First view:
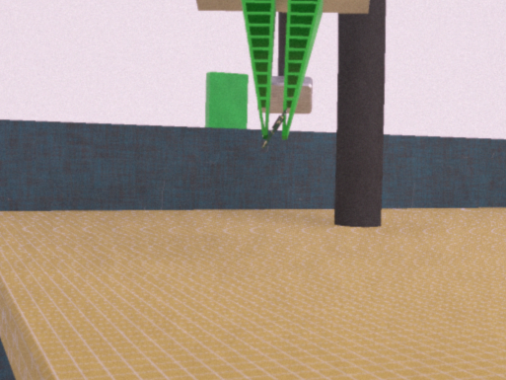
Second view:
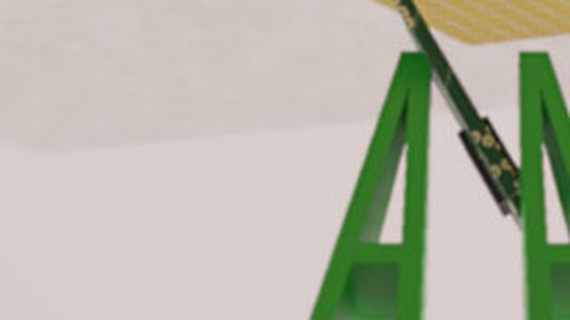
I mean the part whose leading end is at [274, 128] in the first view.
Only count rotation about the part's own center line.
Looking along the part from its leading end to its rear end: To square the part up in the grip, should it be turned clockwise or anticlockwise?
anticlockwise
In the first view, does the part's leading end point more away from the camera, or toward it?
toward
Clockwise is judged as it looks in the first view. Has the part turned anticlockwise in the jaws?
no
